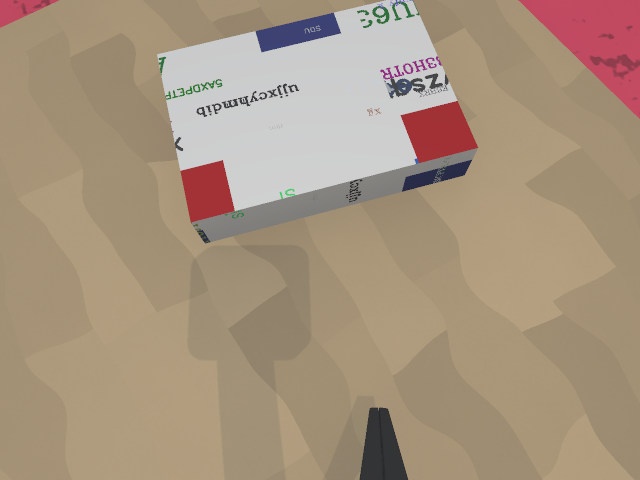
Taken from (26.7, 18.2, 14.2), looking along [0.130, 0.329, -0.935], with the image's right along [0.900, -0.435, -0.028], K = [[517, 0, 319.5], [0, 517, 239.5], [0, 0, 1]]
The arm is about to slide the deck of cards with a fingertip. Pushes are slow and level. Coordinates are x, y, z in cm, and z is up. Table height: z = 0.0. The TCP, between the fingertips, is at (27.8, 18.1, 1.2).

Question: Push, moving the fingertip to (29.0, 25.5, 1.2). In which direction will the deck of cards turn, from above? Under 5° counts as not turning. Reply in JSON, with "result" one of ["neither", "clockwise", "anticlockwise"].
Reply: {"result": "clockwise"}

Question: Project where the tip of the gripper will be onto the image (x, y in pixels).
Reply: (292, 153)

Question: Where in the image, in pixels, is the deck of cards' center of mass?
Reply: (311, 114)
